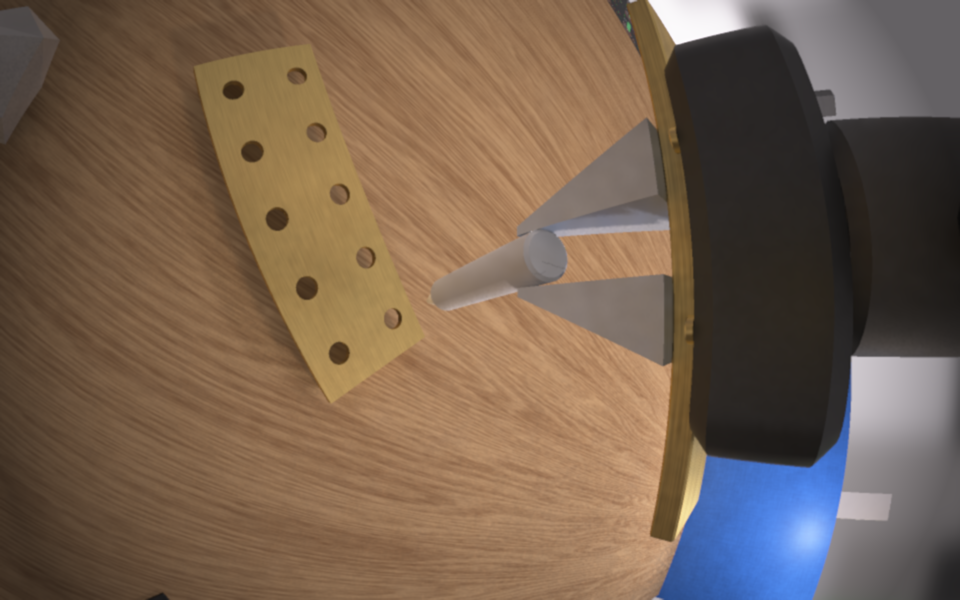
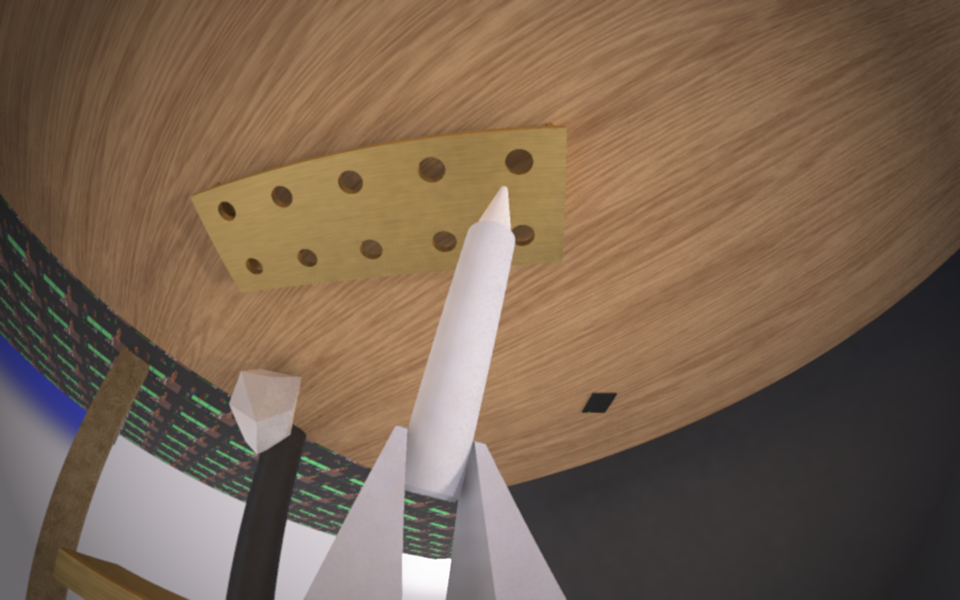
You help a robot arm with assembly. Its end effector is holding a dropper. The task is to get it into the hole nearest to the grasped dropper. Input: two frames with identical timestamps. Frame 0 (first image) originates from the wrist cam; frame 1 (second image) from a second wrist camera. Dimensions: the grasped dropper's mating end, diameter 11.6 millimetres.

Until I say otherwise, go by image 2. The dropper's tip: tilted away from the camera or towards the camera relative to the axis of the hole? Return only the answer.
towards
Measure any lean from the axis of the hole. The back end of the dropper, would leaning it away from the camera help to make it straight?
No
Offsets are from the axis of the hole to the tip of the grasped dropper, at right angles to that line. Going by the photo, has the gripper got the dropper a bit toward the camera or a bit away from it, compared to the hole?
A bit toward the camera, 4.8 mm.
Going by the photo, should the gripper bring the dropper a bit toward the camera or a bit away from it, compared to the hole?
A bit away from the camera, 4.8 mm.
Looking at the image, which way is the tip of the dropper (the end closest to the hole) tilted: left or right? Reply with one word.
right
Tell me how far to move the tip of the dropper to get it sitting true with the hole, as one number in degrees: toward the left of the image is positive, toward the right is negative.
14.7°
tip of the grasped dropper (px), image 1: (428, 300)
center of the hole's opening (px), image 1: (393, 318)
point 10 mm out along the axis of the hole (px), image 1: (402, 318)
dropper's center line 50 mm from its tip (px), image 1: (472, 283)
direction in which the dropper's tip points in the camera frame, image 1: [-0.44, 0.10, 0.89]
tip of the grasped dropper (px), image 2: (504, 188)
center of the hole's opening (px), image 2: (519, 162)
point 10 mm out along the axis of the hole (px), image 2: (521, 170)
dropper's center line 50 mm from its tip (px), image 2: (471, 313)
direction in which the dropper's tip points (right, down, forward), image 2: [0.21, -0.83, 0.51]
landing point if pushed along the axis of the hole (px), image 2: (499, 155)
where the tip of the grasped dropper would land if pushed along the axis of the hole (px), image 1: (392, 302)
